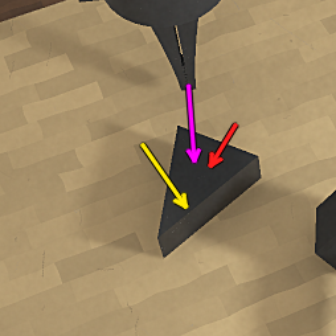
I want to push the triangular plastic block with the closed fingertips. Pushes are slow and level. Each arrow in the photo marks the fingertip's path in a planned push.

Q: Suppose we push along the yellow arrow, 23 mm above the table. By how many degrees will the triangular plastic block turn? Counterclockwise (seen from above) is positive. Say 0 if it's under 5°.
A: 25
